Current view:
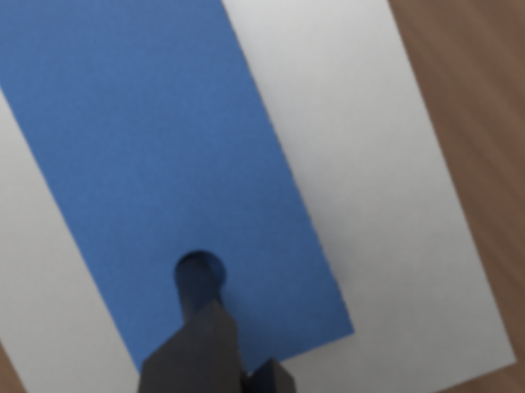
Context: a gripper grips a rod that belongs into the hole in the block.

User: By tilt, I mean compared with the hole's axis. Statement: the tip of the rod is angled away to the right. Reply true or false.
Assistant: false
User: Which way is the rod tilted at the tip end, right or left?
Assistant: Left
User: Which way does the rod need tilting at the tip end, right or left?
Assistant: Right
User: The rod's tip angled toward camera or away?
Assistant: away
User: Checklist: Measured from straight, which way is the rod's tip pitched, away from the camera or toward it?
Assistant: The tip is pitched 4.6° away from the camera.
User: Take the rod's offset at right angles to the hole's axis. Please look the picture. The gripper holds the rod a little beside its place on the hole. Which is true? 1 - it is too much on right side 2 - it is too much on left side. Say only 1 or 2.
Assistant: 2
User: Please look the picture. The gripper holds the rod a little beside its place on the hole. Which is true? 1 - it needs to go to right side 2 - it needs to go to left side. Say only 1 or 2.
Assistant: 1
